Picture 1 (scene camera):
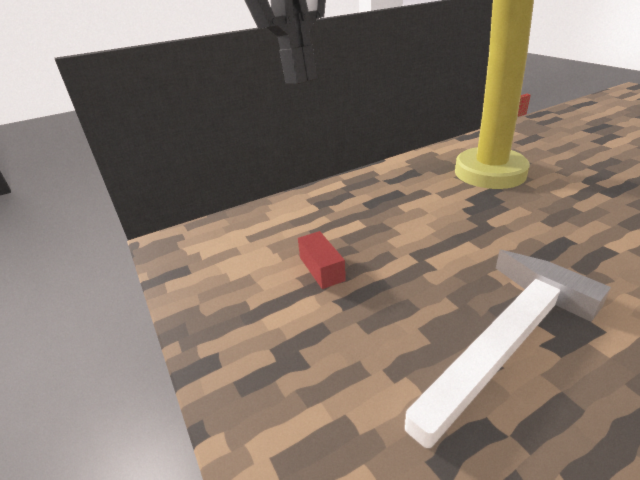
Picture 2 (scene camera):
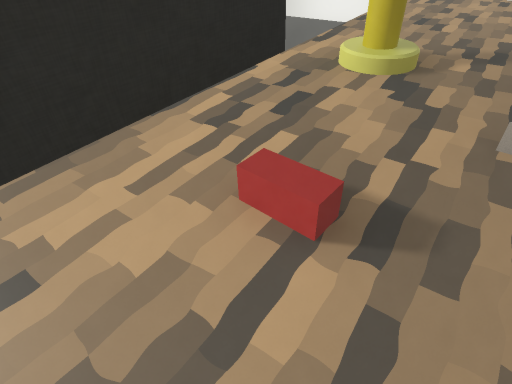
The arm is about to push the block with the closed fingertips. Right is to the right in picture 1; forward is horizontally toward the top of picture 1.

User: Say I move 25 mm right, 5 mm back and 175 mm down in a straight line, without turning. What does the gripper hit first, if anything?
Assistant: The table
